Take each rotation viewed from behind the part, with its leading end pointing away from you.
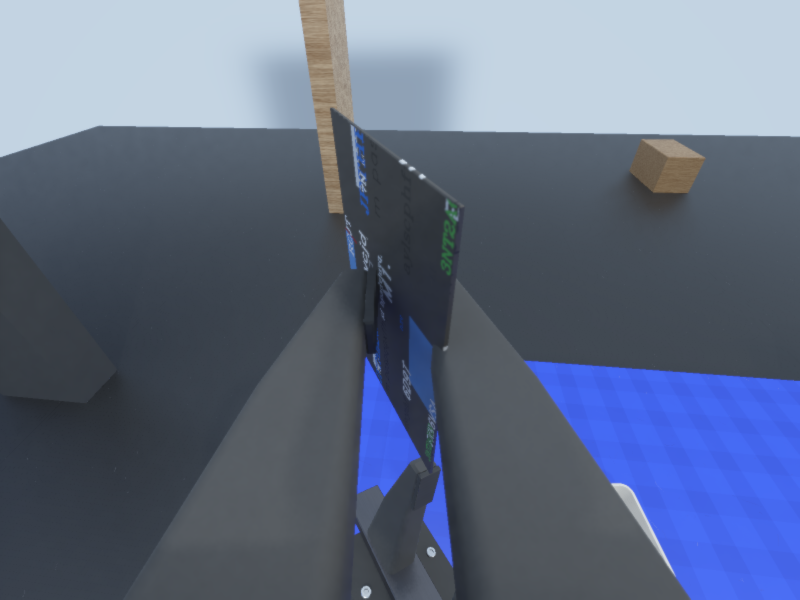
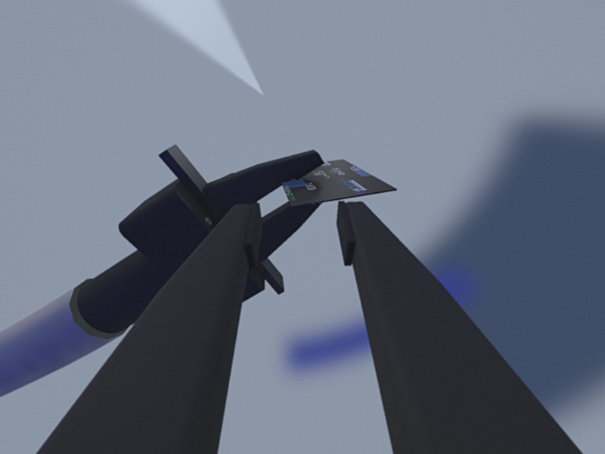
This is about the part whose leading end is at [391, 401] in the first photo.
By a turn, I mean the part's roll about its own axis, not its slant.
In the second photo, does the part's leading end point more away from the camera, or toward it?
toward
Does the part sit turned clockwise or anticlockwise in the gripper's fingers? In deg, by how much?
anticlockwise, 25°
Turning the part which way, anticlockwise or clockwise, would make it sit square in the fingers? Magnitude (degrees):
clockwise, 25°
